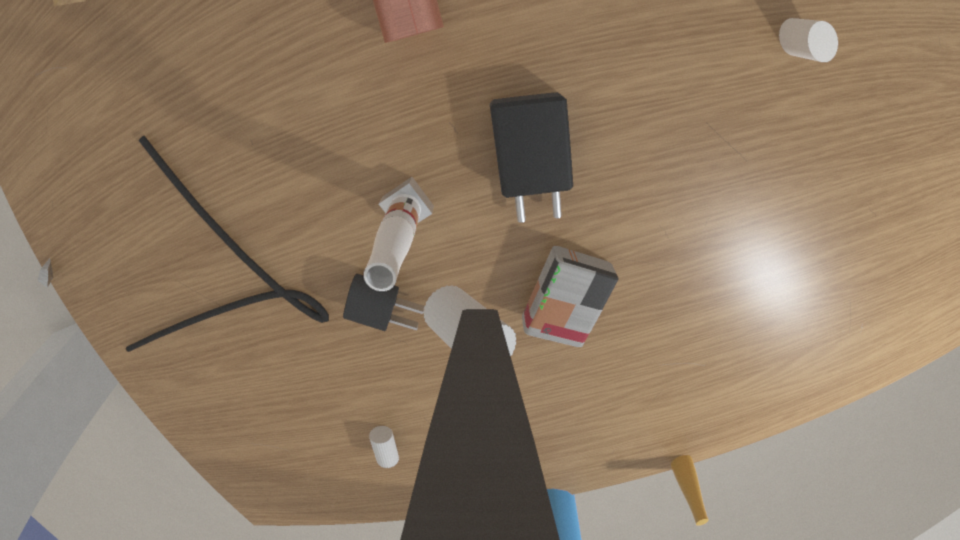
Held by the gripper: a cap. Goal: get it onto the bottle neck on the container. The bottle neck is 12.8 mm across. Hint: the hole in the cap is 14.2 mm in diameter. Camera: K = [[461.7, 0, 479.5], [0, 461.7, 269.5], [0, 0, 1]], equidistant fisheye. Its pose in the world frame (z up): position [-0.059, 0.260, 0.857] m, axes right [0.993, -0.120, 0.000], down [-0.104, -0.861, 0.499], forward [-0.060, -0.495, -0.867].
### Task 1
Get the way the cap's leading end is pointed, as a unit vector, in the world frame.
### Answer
[-0.54, 0.01, -0.84]

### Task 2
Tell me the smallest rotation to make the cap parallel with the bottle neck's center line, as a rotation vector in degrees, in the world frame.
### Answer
[0, -33, 0]

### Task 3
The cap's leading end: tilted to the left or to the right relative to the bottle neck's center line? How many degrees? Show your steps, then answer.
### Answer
Leading end at x=445, y=307
10 mm back along its center line: x=459, y=320
If it were straight, that would be at x=443, y=324
The difference has a component of 14.5 px to the right
At about 2.88 px/mm, that's 14.5 / 2.88 = 5.0 mm
Its back end leans asin(5.0 / 10) = 30° that way, so its leading end points to the left
Final answer: Left, 30 degrees

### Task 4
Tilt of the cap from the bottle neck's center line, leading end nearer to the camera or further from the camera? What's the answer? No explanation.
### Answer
Further

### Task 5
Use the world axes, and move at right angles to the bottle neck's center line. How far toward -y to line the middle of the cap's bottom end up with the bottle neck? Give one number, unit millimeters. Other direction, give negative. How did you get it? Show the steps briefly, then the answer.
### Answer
Move to the right ≈ -26.5 mm, along [0.93, -0.38, 0.00]
Move further from the camera ≈ 1.1 mm, along [-0.38, -0.93, 0.00]
y: -26.5 × -0.38 + 1.1 × -0.93 = 9.0 mm
Final answer: -9.0

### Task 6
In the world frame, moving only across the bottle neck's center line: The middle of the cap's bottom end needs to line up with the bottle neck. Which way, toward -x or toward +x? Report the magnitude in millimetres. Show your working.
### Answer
Move to the right ≈ -26.5 mm, along [0.93, -0.38, 0.00]
Move further from the camera ≈ 1.1 mm, along [-0.38, -0.93, 0.00]
x: -26.5 × 0.93 + 1.1 × -0.38 = -25.1 mm
Final answer: -x, 25.1 mm

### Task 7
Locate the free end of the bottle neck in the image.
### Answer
x=379, y=277

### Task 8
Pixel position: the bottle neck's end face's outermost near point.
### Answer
x=382, y=263

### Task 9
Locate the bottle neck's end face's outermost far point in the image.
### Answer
x=377, y=290

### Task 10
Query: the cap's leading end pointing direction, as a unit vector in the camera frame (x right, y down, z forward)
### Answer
[-0.54, -0.37, 0.76]

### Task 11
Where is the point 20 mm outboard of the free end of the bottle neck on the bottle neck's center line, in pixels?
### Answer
x=369, y=306

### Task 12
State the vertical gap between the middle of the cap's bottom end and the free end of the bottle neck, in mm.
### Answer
11.7 mm

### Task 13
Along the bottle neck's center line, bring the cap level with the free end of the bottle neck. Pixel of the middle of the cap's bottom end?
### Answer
x=447, y=290
